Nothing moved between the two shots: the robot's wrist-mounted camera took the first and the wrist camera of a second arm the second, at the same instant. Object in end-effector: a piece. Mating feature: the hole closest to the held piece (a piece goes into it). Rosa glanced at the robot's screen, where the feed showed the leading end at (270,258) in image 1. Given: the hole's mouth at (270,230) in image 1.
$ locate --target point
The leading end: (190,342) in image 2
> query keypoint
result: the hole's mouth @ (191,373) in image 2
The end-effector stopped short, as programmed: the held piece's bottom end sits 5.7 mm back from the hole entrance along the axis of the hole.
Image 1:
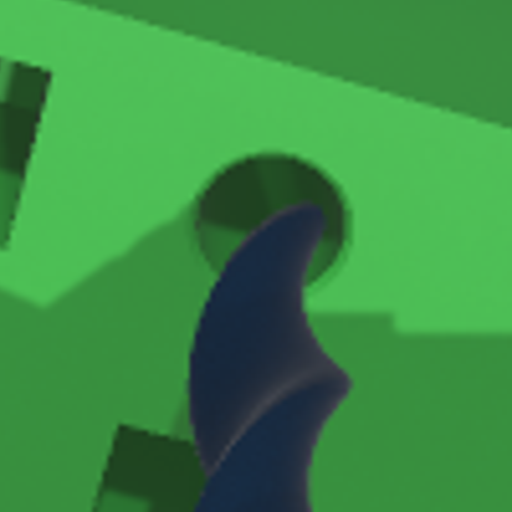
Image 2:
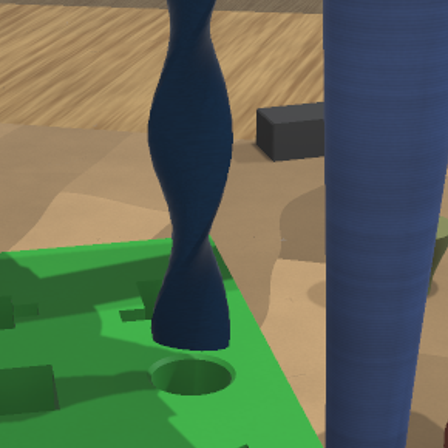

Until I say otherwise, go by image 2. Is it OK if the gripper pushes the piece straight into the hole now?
Yes. It's lined up and straight, so guide it straight in.
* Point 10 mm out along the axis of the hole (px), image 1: (270,280)
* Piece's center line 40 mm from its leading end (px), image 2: (189,92)
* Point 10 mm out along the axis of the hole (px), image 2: (190,317)
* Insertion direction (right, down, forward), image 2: [0.05, 0.88, 0.48]
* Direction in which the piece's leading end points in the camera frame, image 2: [0.05, 0.88, 0.48]
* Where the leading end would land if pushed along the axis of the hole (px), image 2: (190,373)
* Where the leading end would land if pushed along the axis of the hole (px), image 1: (270,230)
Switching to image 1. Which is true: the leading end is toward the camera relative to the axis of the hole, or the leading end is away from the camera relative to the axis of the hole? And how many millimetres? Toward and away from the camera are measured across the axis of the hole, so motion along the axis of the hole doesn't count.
0.0 mm
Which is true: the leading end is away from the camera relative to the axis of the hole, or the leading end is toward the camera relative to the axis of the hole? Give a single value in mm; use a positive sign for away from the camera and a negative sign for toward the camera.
0.0
